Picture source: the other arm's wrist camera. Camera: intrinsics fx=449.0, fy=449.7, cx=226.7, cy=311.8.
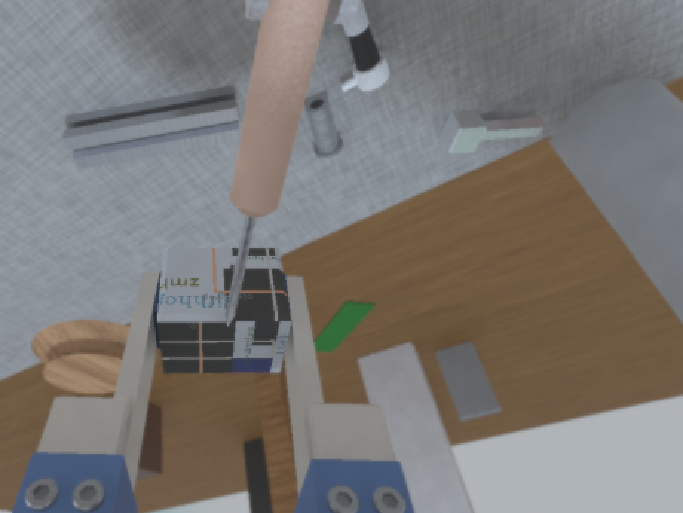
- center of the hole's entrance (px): [234, 266]
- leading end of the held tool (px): [227, 325]
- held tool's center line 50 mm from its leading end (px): [274, 107]
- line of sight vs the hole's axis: 46.6 degrees
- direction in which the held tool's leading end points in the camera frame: [-0.16, 0.77, 0.62]
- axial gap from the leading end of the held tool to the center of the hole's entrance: 0.0 cm
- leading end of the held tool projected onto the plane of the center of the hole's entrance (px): [227, 326]
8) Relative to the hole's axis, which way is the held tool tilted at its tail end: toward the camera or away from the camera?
away
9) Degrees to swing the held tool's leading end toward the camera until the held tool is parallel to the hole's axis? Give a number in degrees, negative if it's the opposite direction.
-10.9
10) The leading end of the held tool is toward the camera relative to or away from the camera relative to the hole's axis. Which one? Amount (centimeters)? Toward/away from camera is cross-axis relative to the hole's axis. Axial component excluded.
toward, 2.1 cm
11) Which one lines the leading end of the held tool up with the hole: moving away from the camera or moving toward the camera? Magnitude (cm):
away, 2.1 cm
